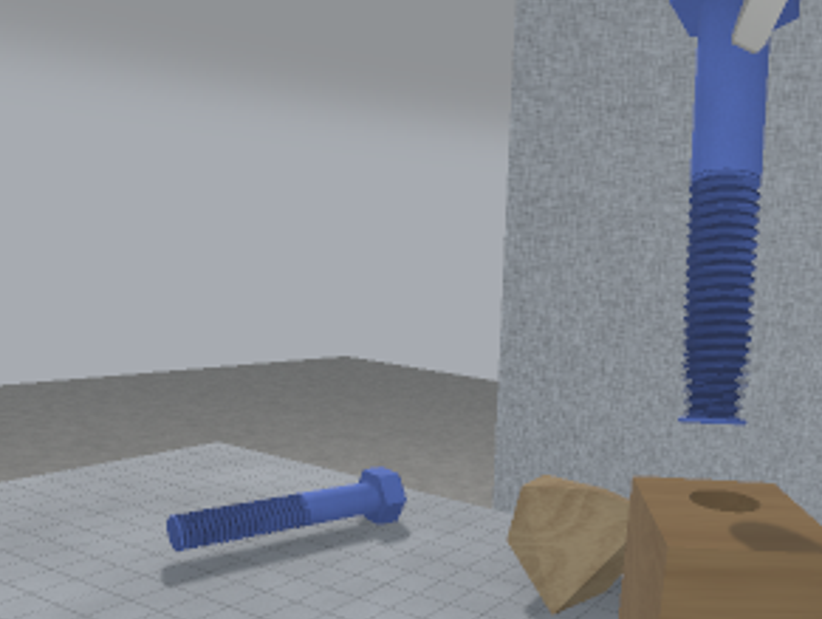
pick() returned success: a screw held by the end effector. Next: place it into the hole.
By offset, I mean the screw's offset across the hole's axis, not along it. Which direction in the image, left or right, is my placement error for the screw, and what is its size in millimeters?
Left, 5 mm
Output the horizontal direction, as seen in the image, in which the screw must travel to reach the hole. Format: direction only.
right
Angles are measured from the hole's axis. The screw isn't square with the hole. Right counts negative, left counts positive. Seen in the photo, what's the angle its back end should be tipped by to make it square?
-4°
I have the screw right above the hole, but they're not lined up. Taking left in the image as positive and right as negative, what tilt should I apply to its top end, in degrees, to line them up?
-4°
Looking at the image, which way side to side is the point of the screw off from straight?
Right
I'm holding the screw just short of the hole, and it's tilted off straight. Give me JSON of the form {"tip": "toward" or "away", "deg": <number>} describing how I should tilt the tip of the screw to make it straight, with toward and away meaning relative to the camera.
{"tip": "away", "deg": 10}
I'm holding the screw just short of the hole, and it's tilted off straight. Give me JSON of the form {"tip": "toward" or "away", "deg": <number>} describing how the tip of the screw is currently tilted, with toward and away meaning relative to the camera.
{"tip": "toward", "deg": 10}
